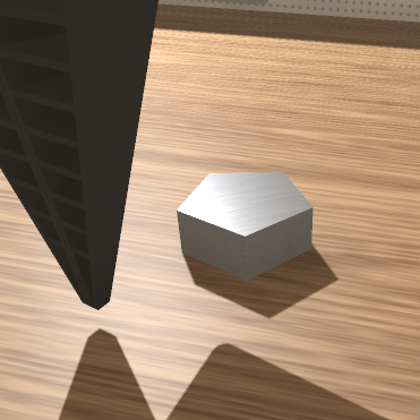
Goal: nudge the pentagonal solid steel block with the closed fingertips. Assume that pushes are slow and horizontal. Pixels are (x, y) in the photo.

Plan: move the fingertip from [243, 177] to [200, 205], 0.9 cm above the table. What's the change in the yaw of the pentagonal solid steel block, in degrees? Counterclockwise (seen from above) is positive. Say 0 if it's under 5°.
26
